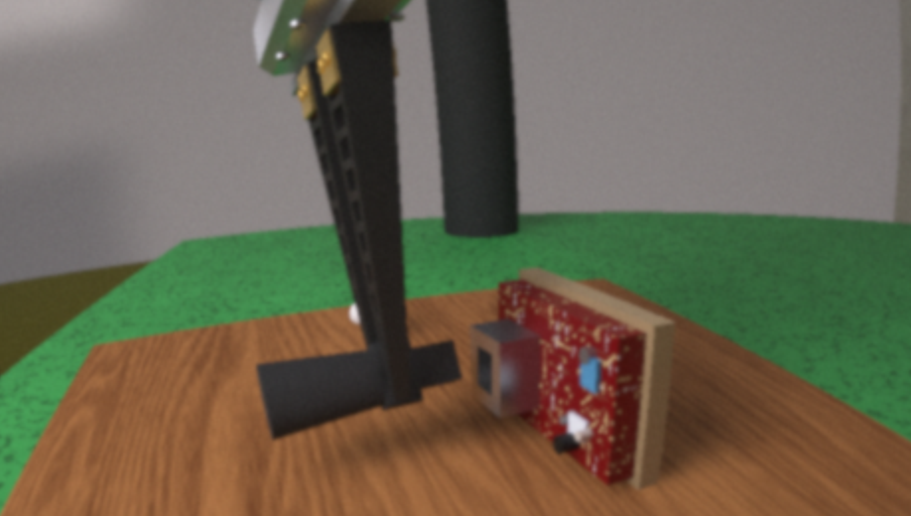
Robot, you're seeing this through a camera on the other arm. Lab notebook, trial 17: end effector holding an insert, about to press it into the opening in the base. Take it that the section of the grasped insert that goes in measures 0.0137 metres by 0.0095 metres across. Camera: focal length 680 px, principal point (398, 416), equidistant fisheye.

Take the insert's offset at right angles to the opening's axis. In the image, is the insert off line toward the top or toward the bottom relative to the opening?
Toward the top
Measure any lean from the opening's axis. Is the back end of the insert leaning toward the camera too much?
No
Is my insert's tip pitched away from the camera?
No.
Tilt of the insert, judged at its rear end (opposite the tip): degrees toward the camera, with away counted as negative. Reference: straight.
-2°
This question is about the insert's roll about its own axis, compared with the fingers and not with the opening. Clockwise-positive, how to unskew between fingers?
+18°
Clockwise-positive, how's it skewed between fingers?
-18°
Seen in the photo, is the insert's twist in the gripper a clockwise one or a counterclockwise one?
It's a counterclockwise twist.
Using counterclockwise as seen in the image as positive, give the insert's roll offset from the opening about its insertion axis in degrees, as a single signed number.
28
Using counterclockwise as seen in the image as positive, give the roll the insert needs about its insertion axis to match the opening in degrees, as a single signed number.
-28
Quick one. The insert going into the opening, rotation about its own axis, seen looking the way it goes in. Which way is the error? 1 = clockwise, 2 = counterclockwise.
2
